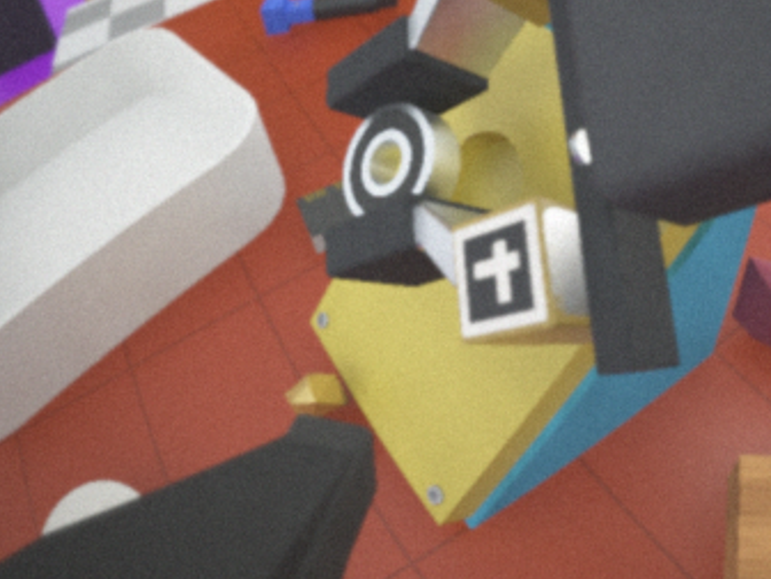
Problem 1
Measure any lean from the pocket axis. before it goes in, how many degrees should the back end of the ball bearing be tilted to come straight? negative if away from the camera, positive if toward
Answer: -3.5°
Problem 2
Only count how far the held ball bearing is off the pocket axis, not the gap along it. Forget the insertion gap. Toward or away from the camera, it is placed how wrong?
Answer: Too much toward the camera
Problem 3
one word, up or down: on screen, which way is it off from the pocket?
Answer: down
